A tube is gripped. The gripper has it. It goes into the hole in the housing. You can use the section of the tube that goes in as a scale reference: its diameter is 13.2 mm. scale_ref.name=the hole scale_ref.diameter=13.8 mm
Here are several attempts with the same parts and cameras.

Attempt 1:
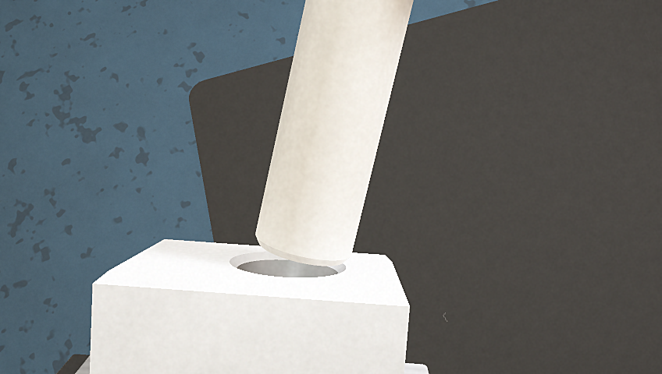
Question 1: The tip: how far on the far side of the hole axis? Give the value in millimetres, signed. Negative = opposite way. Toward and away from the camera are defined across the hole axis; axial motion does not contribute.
-0.5
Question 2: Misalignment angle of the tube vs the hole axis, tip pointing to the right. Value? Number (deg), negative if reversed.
-9
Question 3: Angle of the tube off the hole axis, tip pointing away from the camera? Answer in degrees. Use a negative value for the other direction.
5
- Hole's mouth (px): [288, 263]
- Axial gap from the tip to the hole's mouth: 2.0 mm

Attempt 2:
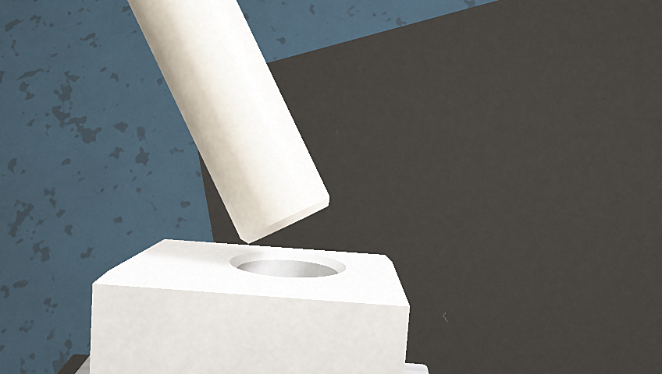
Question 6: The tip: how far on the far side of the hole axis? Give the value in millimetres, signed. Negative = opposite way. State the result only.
0.1
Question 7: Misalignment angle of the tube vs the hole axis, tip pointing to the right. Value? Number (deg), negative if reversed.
29
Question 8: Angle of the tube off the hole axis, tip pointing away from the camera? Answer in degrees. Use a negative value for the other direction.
-8
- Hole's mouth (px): [288, 263]
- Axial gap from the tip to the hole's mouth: 5.4 mm

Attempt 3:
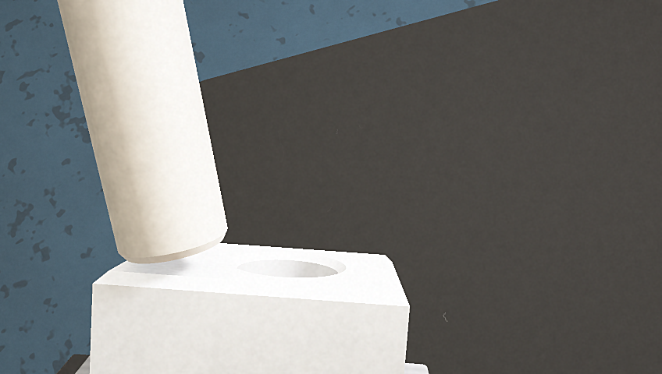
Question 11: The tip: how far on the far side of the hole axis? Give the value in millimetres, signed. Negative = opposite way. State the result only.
-5.1
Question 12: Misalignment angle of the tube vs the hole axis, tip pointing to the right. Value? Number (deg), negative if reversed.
13
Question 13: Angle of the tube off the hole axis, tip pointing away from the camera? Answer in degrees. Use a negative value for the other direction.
6
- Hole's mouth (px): [288, 263]
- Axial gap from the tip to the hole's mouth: 2.8 mm

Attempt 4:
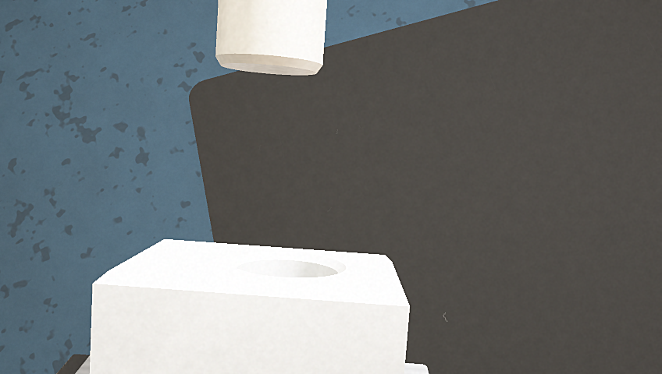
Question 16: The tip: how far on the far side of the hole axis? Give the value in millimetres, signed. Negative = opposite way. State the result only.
-4.1
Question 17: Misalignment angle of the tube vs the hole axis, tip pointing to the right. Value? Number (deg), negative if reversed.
0
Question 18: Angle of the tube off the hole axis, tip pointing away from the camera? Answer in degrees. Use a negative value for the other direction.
1
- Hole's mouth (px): [288, 263]
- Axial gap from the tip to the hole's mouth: 25.3 mm

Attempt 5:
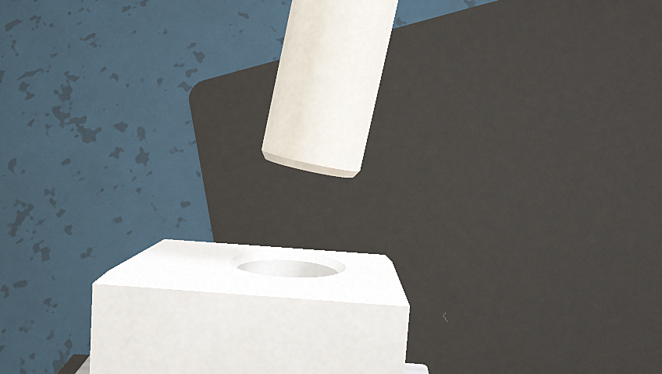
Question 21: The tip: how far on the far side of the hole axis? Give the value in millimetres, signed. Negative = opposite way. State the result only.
-1.2
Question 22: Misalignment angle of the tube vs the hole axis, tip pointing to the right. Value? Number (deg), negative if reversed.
-8
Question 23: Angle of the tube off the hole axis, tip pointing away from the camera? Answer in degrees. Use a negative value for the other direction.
2
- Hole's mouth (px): [288, 263]
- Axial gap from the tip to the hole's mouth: 13.3 mm
